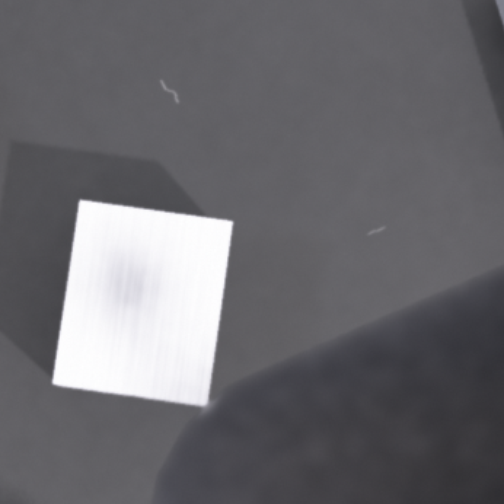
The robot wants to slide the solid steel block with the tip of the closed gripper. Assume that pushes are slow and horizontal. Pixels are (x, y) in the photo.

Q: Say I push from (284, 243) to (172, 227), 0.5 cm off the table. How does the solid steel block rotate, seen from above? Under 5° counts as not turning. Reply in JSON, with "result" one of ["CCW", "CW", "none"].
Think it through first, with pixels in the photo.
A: In the photo, it goes mostly left.
The center of mass is at (143, 307).
The push's line passes above the center of mass.
Pushing left, above the center of mass, turns it counterclockwise.
Answer: {"result": "CCW"}
